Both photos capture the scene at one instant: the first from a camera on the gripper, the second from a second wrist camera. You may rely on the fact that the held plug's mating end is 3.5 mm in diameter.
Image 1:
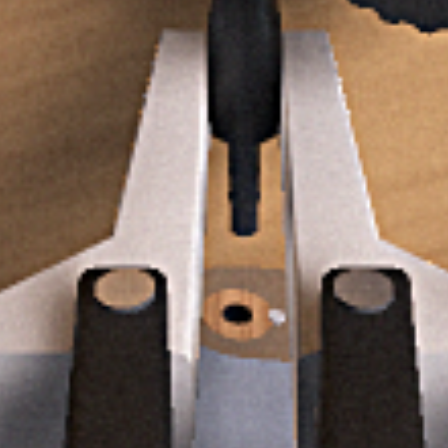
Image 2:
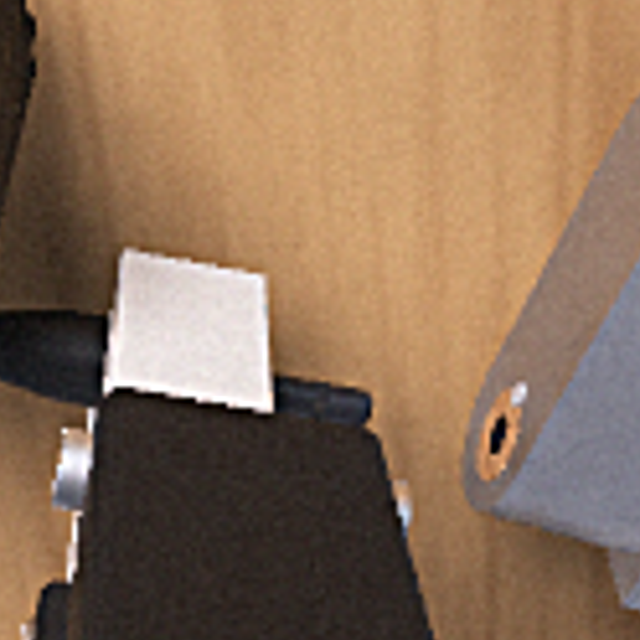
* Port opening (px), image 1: (237, 314)
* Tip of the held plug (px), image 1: (244, 230)
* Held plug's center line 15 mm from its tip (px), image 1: (244, 118)
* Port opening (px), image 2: (498, 435)
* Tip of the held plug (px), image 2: (369, 410)
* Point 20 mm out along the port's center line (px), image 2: (294, 376)
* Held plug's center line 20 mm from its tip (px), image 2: (147, 370)
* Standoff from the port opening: 12.6 mm
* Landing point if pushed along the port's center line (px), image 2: (496, 446)
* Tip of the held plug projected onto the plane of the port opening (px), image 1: (231, 318)
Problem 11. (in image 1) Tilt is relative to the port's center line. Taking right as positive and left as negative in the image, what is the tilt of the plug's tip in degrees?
6.9°
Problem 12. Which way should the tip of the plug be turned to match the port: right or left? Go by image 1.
Left
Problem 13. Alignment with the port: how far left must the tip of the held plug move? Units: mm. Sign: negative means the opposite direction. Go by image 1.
-0.6
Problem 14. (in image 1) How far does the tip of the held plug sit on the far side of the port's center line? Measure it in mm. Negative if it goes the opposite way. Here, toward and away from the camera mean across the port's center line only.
-0.9
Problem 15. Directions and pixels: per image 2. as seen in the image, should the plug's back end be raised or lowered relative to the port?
it should be raised.
